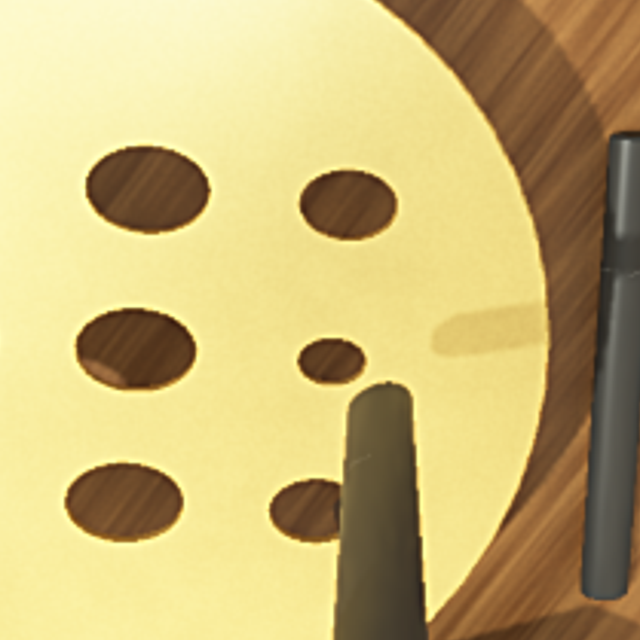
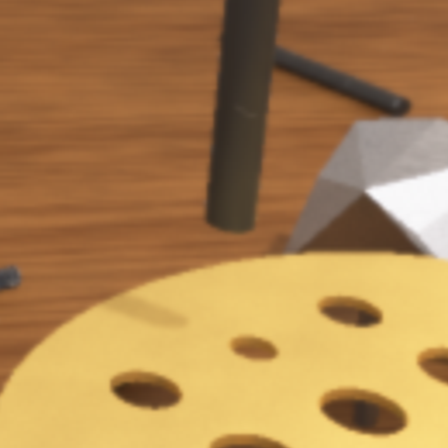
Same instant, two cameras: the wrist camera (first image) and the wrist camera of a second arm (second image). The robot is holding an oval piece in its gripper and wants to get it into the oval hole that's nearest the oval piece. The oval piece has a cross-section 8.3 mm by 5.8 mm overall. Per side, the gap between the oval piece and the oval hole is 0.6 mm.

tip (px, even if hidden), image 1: (379, 404)
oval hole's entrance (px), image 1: (332, 362)
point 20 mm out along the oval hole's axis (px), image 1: (347, 418)
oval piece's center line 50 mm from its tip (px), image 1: (379, 614)
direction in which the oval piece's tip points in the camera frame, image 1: [0.00, -0.20, 0.98]
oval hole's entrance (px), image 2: (253, 348)
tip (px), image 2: (229, 225)
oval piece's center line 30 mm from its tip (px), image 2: (247, 52)
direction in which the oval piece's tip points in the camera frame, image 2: [-0.16, 0.84, 0.53]
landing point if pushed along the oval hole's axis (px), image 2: (227, 345)
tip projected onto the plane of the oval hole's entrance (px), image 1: (359, 344)
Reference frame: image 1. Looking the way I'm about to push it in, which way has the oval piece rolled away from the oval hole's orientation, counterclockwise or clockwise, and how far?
Counterclockwise, 31°.
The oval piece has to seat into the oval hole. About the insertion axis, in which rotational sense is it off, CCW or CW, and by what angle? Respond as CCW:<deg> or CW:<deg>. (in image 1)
CCW:31
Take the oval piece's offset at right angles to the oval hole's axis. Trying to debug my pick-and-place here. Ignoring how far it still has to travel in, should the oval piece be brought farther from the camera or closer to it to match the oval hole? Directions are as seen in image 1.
Farther
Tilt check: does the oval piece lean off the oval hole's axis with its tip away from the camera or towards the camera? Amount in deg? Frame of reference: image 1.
away, 3°
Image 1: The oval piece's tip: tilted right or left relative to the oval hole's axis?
right
